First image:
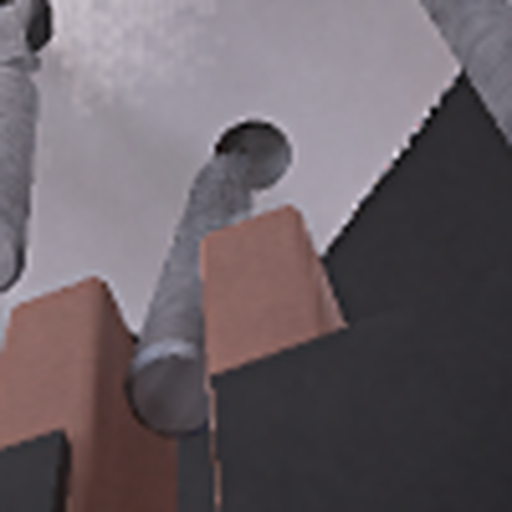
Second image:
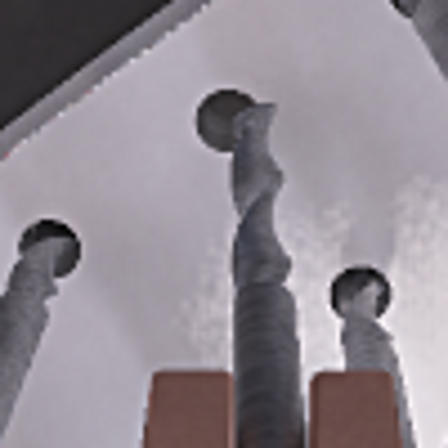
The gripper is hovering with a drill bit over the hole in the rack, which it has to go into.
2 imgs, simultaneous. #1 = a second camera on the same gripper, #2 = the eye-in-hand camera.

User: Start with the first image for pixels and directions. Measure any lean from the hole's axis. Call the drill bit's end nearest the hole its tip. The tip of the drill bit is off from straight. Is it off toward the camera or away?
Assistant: away
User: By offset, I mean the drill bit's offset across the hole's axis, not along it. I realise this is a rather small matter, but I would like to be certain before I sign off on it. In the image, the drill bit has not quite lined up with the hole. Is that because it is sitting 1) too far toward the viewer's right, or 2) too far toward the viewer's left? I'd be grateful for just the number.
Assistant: 2
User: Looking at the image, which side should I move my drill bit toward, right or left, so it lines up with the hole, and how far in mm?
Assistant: Right, 4 mm
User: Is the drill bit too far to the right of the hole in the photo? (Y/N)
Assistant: N
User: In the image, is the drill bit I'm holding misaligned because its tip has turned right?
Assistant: Yes
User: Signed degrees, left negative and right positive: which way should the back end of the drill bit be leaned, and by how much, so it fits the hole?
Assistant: +5°
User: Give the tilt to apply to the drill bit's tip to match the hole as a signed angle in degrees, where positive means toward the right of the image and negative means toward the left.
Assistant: -5°
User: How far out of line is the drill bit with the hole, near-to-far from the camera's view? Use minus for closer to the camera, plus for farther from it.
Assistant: +2 mm
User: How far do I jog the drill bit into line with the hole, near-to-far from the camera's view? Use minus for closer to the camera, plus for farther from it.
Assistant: -2 mm
